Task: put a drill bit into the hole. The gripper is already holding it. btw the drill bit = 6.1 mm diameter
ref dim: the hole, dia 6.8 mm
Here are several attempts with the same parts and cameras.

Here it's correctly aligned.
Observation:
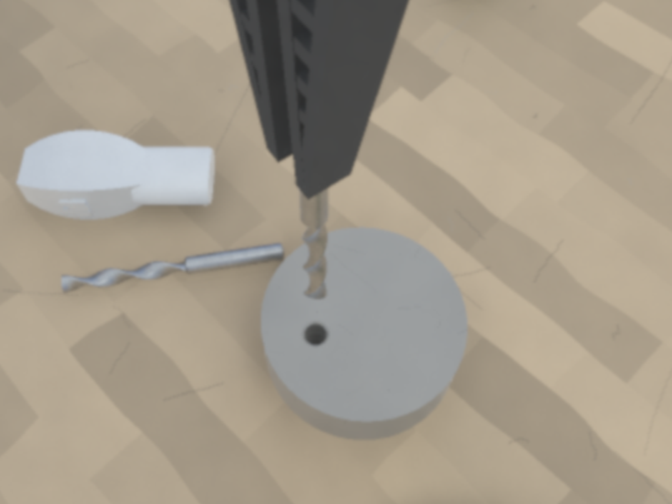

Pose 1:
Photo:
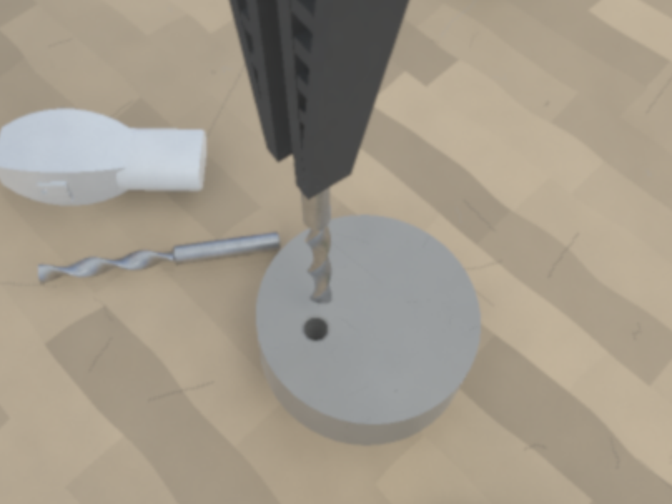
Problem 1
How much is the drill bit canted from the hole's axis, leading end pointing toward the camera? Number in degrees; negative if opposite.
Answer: 0
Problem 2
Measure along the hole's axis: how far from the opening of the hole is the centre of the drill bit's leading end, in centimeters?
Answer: 0.96 cm

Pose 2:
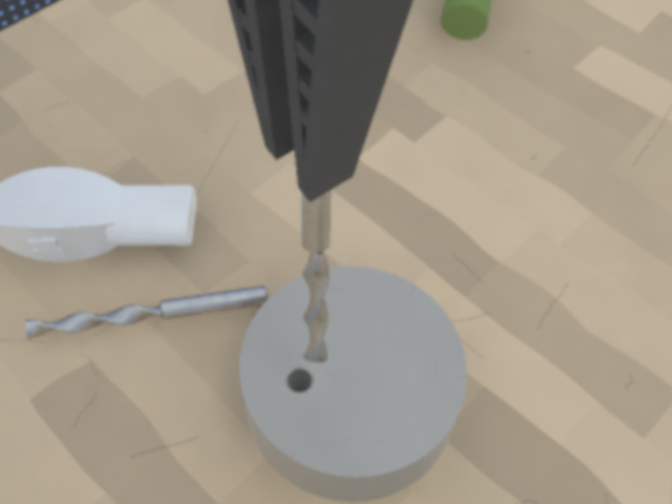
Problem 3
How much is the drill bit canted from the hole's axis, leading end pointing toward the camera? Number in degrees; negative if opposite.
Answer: 10
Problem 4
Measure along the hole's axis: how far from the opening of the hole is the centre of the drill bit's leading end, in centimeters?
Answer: 1.71 cm

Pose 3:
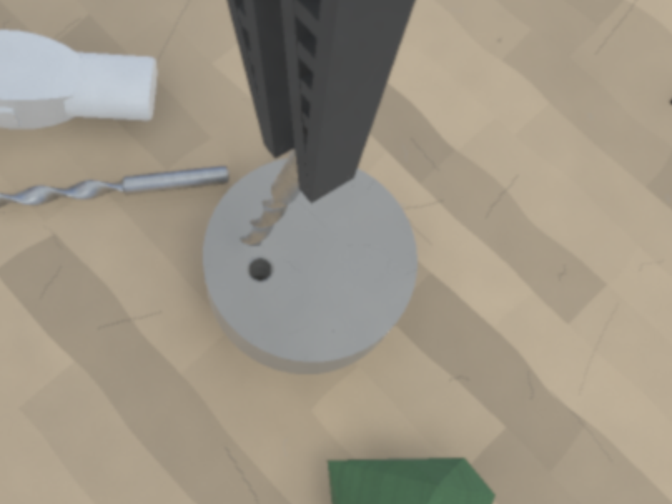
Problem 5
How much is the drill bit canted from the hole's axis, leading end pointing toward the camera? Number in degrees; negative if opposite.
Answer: -3
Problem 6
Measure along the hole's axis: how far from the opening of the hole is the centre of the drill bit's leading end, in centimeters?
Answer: 1.21 cm

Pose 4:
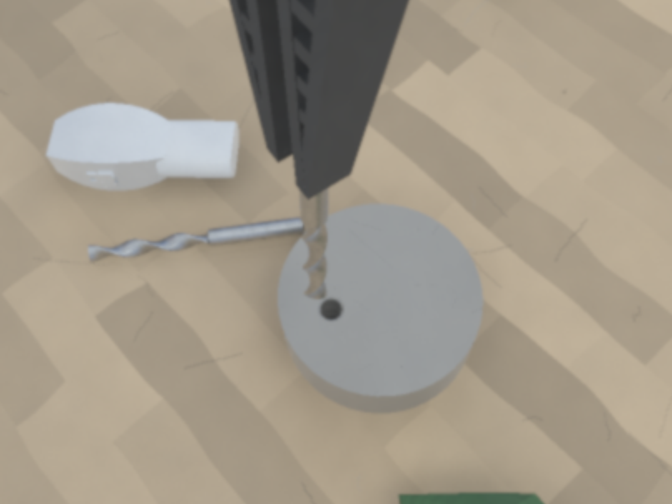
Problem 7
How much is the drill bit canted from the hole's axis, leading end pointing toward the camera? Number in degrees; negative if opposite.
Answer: 2
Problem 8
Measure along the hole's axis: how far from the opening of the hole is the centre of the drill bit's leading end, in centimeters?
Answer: 2.79 cm

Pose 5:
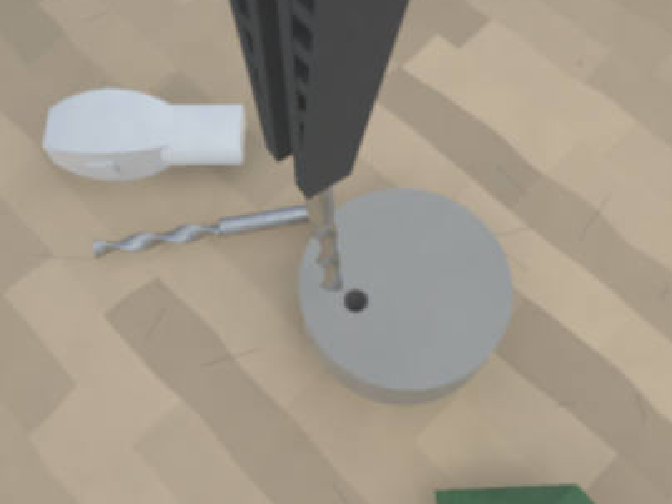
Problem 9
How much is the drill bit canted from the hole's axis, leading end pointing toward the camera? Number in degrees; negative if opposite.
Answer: 3
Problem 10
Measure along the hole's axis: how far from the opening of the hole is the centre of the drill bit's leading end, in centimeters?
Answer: 1.79 cm

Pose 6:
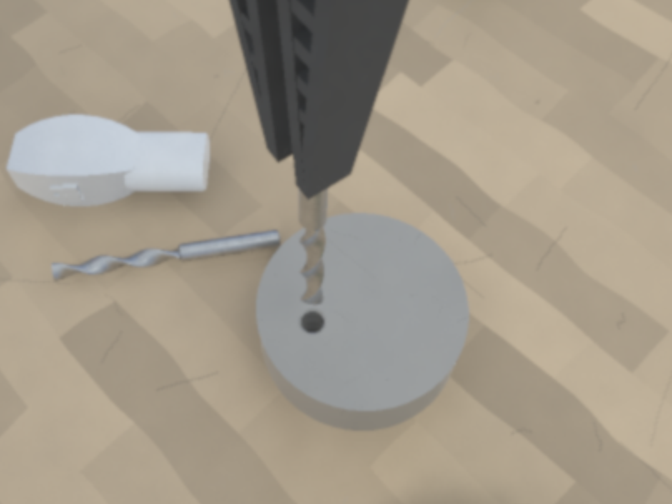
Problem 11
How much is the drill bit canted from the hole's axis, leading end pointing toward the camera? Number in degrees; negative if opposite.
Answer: 1
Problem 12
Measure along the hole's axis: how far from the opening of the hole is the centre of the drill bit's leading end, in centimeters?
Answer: 2.03 cm
